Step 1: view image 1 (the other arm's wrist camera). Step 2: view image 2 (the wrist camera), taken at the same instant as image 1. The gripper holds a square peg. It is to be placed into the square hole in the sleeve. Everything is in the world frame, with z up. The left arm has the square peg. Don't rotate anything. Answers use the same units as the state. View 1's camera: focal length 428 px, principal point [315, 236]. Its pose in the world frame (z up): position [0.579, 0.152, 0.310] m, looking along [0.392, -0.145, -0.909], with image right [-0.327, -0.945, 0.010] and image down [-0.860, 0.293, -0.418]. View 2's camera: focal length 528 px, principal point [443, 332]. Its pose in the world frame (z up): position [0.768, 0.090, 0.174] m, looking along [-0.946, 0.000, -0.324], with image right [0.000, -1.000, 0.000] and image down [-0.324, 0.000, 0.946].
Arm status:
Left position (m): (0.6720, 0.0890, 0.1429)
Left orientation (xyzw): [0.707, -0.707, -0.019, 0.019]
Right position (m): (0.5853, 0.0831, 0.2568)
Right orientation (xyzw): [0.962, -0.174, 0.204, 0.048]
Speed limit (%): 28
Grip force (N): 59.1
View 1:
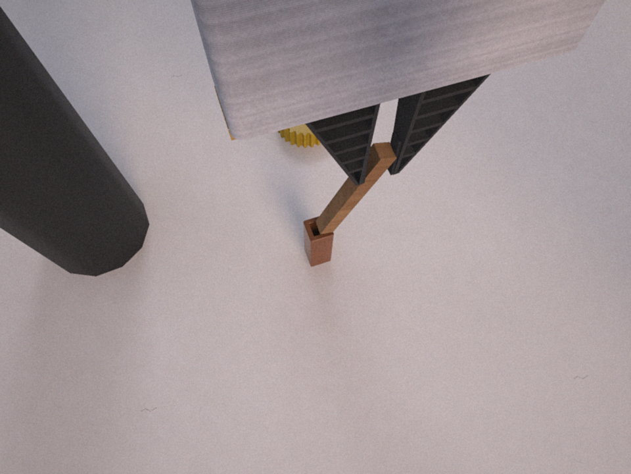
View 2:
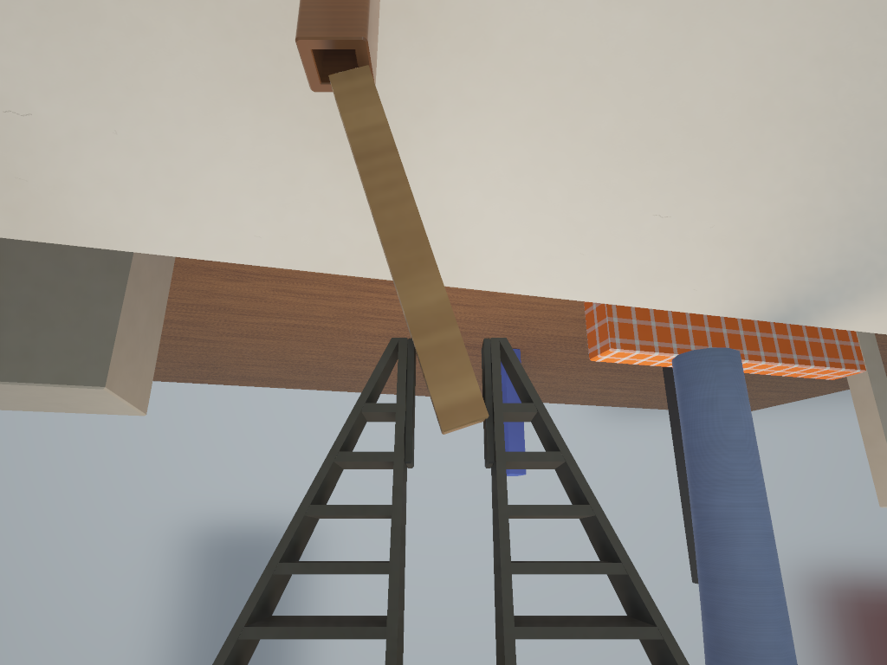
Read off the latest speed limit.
28%
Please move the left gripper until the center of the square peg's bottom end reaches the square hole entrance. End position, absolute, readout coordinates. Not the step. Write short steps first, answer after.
Now at (0.6720, 0.0890, 0.1429)
Move by (0.0017, 0.0028, -0.0026)
x: 0.6720 + 0.0017 = 0.6737
y: 0.0890 + 0.0028 = 0.0918
z: 0.1429 - 0.0026 = 0.1403
=> (0.6737, 0.0918, 0.1403)
